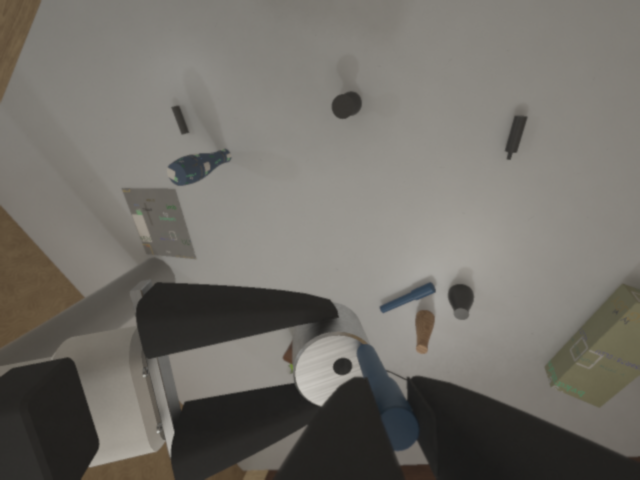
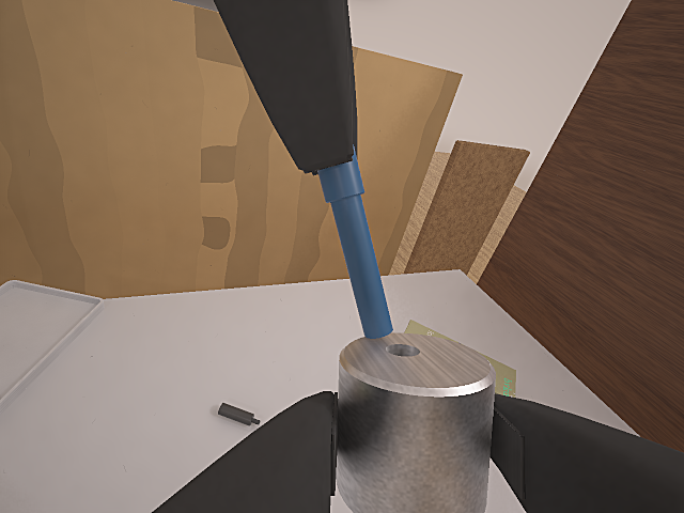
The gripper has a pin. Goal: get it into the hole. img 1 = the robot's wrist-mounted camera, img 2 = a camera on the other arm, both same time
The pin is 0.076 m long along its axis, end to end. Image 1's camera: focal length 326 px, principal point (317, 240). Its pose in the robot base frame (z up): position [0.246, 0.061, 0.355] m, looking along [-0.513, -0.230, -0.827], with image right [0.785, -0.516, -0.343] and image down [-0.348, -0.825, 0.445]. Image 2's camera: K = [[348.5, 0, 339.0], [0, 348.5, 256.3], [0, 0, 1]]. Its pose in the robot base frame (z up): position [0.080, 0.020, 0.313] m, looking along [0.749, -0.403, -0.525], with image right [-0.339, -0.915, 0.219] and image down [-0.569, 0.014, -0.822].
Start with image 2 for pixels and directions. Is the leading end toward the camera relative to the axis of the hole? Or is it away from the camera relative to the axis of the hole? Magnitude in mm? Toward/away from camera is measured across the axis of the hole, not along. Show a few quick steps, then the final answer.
Image 2: leading end at (378, 331), hole at (402, 350)
Image 1: leading end at (366, 353), hole at (342, 366)
Let g be the gap along the axis, d the offset away from image 2's camera, and s the offset to the right in image 2
s ≈ -8.5 mm
In image 2 it looks 5.6 mm out along the axis: 0.94 g + 0.34 d + 0.01 s = 5.6
In image 1 it looks 14.1 mm across the axis (right is positive): 0.96 d - 0.27 s = 14.1
Solving: g = 1.6 mm, d = 12.3 mm
Final answer: away, 12.3 mm
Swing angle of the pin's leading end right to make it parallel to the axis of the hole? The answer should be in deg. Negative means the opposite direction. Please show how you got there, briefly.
Leading end at (378, 331)
50 mm back along its center line: (345, 197)
If it were straight, that would be at (383, 193)
The difference has a component of 37.1 px left
At about 2.87 px/mm, that's 37.1 / 2.87 = 12.9 mm
Its tail end leans asin(12.9 / 50) = 15° that way, so its leading end points right
Final answer: -15
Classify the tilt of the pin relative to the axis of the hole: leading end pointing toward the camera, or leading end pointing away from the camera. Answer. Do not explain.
away
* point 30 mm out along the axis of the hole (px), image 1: (352, 405)
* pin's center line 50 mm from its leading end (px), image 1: (382, 393)
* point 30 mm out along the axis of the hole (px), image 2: (406, 259)
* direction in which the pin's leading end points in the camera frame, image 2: [0.25, 0.96, 0.16]
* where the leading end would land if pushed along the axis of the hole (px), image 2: (378, 336)
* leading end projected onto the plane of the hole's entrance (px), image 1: (365, 352)
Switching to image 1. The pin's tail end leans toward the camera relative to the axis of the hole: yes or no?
yes
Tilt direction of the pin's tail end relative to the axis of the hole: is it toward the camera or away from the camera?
toward
